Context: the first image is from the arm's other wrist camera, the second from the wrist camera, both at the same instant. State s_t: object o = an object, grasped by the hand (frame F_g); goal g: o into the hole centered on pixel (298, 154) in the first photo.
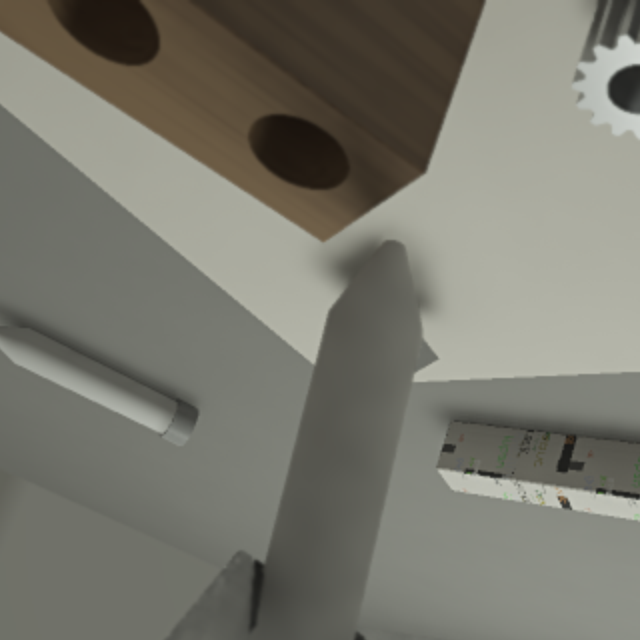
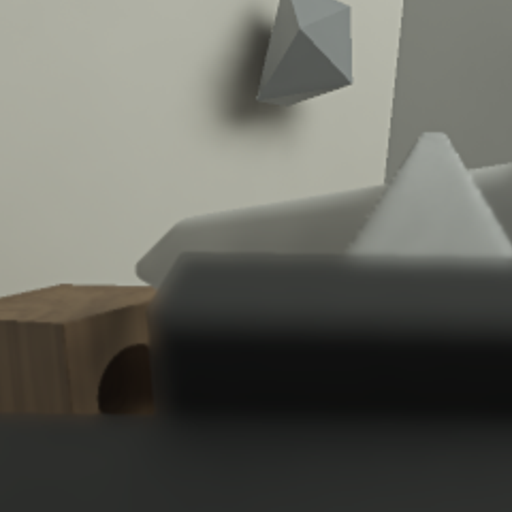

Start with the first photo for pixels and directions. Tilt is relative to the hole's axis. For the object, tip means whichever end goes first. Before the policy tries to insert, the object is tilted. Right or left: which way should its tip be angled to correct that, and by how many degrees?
Right, 5 degrees
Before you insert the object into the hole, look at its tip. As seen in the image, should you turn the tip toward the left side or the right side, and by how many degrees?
The right side, 5 degrees
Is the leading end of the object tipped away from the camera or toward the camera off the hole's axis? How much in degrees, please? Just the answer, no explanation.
Toward, 1°
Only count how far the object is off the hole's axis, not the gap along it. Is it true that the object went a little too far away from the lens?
Yes
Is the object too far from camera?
Yes
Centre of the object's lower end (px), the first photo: (394, 246)
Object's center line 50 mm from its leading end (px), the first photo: (338, 479)
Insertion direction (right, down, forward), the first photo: [0.32, -0.92, 0.22]
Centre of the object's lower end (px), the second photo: (144, 269)
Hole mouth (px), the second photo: (136, 390)
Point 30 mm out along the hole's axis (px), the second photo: (235, 401)
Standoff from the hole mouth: 3.1 mm
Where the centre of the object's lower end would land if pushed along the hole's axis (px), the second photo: (135, 269)
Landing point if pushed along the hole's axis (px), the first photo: (398, 233)
